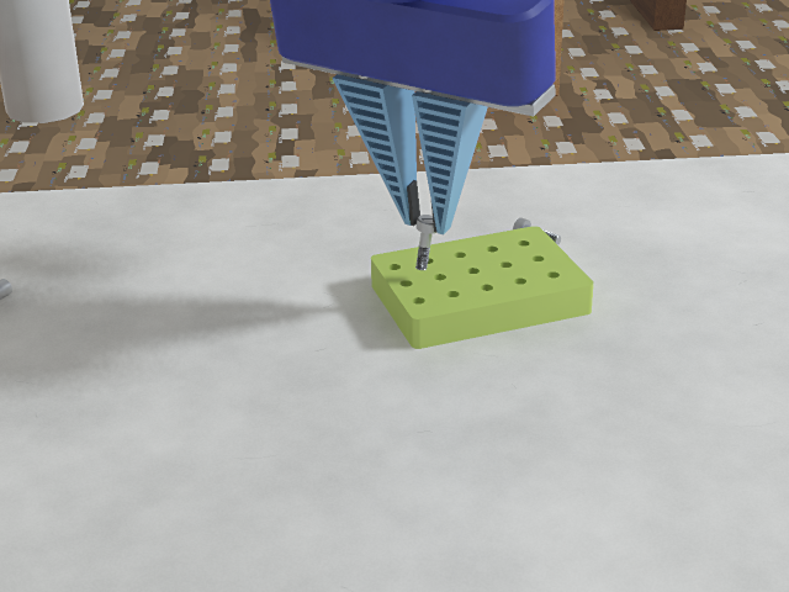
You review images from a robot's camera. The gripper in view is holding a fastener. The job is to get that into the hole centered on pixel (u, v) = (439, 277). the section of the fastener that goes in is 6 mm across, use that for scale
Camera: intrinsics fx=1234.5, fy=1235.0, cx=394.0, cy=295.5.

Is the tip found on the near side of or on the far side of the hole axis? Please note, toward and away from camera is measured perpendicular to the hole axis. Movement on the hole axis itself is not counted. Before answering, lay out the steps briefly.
Tip at (421, 268), hole at (439, 277)
Gap along the axis ≈ 6.8 mm
Pushed straight in, it lands at (421, 279)
Its miss has a component of 2.7 px to the near side
Scale that way ≈ 0.98 px/mm
Offset = 2.7 / 0.98 = 2.8 mm
Final answer: Near side

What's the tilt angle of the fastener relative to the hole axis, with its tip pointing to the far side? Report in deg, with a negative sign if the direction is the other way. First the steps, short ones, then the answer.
If it were straight, the fastener would be seen about 61° from end-on
It's seen about 64° from end-on
Its top leans 64 - 61 = 3° to the far side, so its tip points to the near side
Final answer: -3

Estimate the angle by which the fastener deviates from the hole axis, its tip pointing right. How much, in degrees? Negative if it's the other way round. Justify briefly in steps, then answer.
Tip at (421, 268)
20 mm back along its center line: (426, 232)
If it were straight, that would be at (420, 233)
The difference has a component of 5.8 px right
At about 2.02 px/mm, that's 5.8 / 2.02 = 2.9 mm
Its top leans asin(2.9 / 20) = 8° that way, so its tip points left
Final answer: -8
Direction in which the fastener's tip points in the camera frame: [-0.13, 0.88, 0.46]
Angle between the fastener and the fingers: 16°
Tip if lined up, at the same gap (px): (439, 265)
